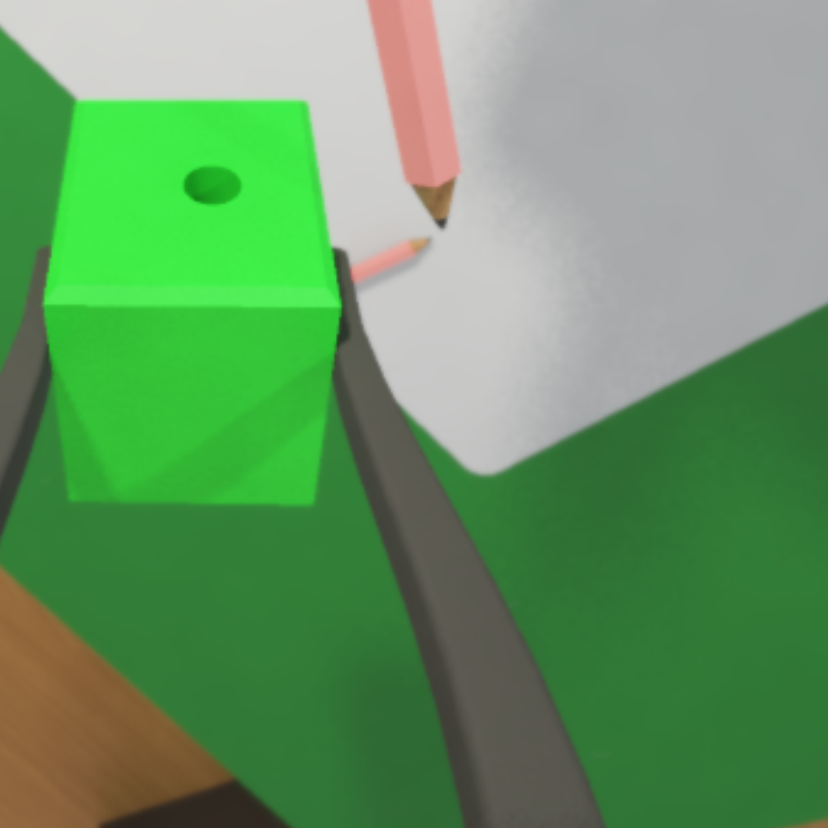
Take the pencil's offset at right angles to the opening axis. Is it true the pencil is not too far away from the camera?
Yes
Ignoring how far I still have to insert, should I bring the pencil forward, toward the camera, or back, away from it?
I should bring it back.
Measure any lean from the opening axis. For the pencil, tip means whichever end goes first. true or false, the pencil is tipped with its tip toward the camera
true
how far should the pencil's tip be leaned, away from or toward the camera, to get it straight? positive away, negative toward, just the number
+3.0°
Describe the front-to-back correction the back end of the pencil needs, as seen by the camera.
Leaning toward the camera
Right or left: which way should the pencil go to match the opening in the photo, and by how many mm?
Left, 30.6 mm
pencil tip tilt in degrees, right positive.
16.8
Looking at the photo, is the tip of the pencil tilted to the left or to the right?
To the right.
